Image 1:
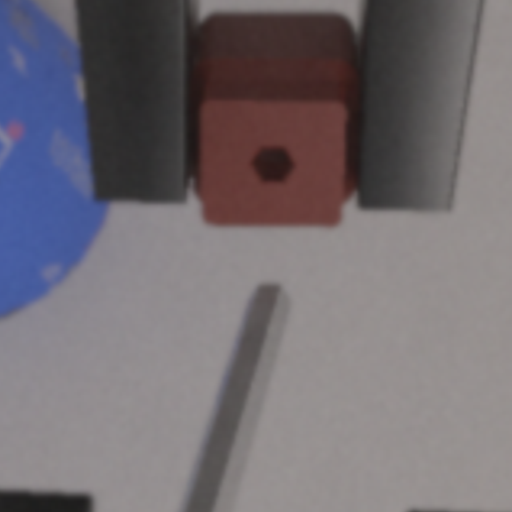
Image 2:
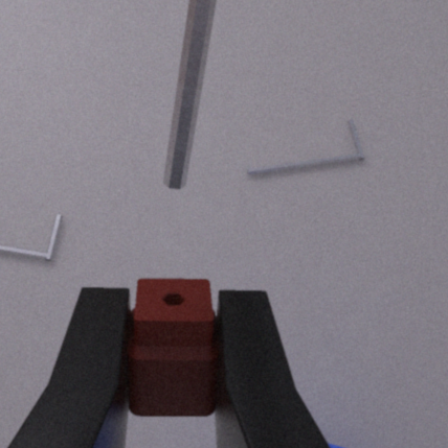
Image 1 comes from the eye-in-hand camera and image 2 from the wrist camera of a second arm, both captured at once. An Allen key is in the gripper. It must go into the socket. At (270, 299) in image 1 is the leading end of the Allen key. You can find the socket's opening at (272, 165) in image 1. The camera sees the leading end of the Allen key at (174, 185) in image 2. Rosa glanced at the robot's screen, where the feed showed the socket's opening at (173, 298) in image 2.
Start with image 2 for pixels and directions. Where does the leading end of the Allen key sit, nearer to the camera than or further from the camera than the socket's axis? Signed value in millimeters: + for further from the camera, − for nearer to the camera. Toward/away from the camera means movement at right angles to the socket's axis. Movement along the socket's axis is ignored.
+4
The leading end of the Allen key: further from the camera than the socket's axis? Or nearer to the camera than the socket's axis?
further
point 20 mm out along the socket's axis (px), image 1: (268, 256)
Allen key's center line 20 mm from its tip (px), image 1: (234, 416)
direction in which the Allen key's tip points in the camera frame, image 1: [0.19, -0.46, 0.87]
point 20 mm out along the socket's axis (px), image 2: (175, 202)
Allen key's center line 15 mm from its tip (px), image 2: (187, 100)
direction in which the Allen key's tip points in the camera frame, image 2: [-0.14, 0.85, 0.50]
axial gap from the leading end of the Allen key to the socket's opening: 21 mm
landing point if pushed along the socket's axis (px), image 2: (172, 287)
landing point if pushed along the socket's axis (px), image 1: (274, 198)
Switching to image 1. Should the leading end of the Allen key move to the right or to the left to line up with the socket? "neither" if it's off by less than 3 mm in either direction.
neither
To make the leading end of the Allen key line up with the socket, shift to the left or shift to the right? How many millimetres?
0 mm
